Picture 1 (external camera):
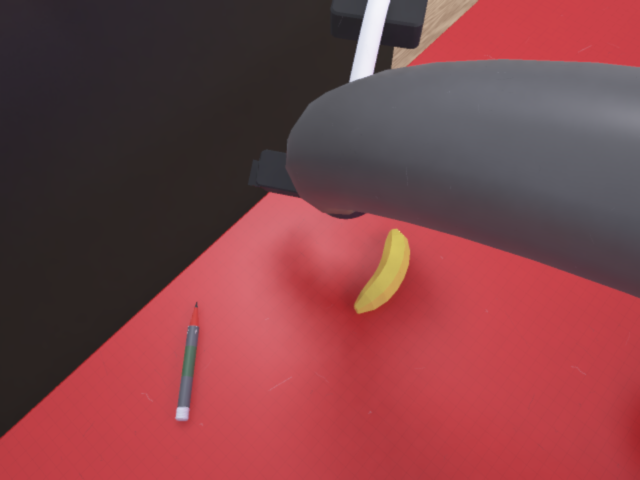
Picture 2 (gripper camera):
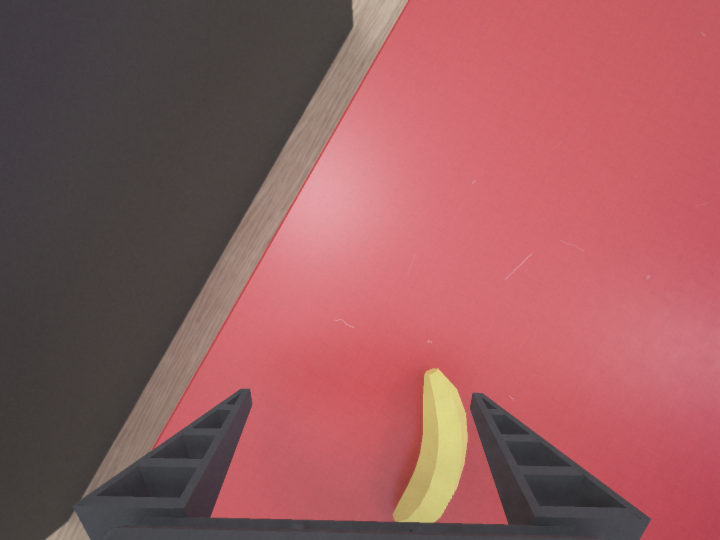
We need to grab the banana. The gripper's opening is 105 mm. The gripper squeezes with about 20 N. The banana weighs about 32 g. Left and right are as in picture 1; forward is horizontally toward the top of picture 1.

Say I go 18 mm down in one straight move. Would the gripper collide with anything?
No.
